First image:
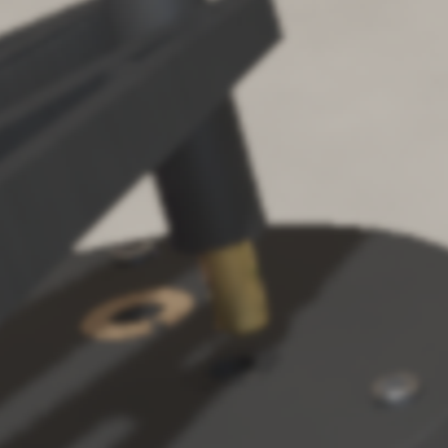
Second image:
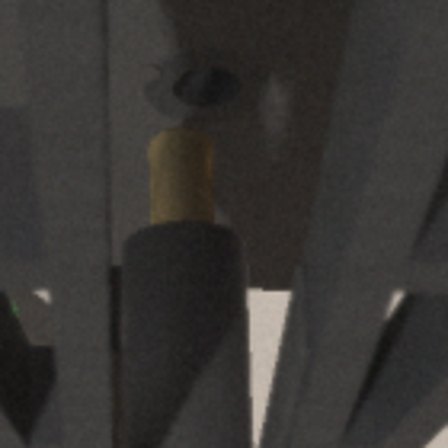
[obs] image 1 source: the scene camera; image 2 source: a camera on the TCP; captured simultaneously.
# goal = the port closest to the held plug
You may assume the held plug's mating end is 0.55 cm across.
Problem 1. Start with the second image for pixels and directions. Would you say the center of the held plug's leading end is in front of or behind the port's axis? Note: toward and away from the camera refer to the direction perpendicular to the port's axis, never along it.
behind
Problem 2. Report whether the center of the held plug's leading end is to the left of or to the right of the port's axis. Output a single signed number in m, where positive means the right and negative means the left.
-0.0023
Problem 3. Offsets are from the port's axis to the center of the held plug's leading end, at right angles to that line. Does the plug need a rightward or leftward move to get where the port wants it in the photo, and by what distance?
Rightward, 2.3 mm
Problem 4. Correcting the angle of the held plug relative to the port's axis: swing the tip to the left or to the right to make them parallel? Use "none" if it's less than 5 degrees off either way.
none
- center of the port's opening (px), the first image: (231, 367)
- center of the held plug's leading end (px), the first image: (245, 328)
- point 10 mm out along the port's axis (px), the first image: (207, 283)
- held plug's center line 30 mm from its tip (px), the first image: (172, 62)
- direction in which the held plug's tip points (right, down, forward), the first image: [0.16, 0.87, 0.47]
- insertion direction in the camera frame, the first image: [0.16, 0.87, 0.47]
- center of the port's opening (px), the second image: (207, 87)
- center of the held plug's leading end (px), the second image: (181, 138)
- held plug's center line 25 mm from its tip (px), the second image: (186, 405)
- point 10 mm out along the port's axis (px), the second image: (209, 188)
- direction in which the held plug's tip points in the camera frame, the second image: [0.00, -0.95, 0.32]
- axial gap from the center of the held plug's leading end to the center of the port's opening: 0.0042 m
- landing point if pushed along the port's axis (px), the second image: (180, 96)
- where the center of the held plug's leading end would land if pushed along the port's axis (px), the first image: (255, 363)
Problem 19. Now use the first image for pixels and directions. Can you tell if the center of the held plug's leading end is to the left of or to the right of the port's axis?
right
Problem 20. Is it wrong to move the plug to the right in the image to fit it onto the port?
Yes
